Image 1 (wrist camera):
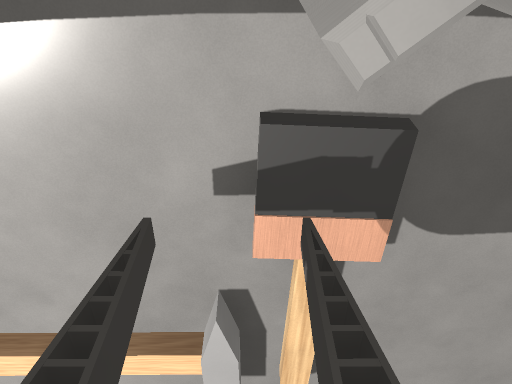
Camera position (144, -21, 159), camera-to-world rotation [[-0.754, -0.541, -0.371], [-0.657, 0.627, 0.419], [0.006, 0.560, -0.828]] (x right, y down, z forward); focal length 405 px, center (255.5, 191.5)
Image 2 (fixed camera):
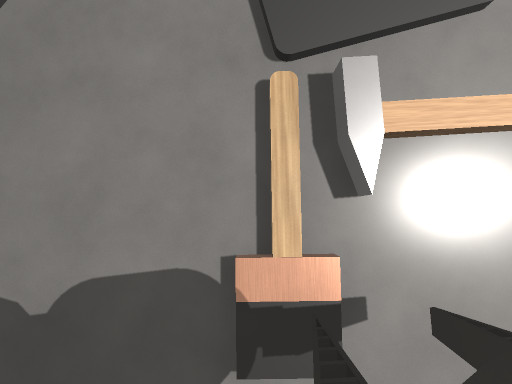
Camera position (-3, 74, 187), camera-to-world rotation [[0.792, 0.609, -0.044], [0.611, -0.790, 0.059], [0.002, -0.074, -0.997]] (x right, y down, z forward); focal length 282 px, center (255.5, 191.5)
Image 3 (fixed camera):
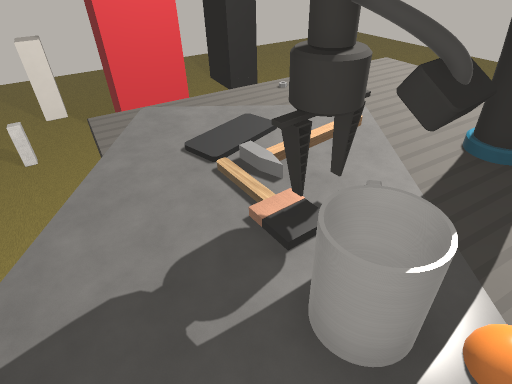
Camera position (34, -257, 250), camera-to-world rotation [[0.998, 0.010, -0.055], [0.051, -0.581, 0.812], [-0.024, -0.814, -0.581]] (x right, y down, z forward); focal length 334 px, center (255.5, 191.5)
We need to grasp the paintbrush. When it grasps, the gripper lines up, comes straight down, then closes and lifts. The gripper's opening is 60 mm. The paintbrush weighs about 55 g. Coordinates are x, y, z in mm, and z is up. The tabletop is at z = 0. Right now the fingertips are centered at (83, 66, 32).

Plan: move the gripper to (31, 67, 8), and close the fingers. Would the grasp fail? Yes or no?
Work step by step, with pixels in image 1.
Open fingertips: (249, 253) and (368, 253)
Their height above the table: 8 mm
Way in: a finger hits the paintbrush at (379, 249).
Answer: Yes

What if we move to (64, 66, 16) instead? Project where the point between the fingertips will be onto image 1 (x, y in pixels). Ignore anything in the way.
(262, 230)
